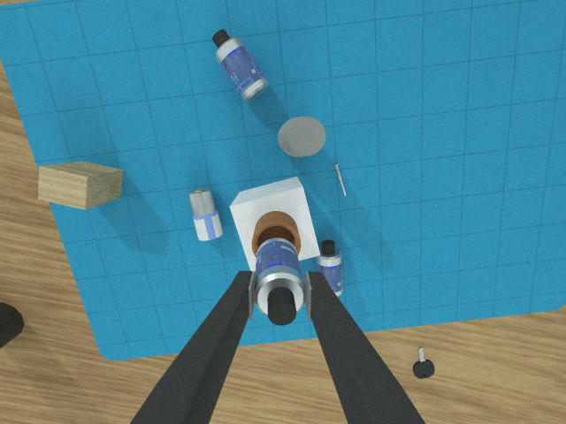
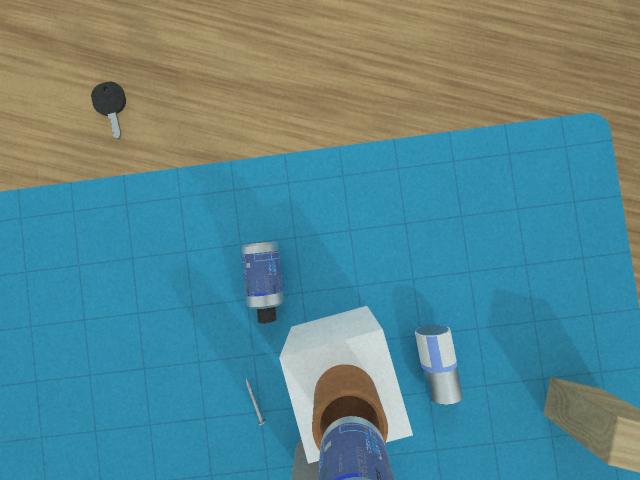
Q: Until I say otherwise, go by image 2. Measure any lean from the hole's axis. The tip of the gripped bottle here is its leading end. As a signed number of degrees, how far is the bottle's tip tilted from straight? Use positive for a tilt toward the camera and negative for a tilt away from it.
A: -3.2°

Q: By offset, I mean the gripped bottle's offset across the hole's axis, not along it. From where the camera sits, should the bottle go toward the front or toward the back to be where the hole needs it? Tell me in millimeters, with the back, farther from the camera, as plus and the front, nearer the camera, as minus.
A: +1.1 mm

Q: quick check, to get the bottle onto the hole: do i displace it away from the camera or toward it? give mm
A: away from the camera, 1.1 mm
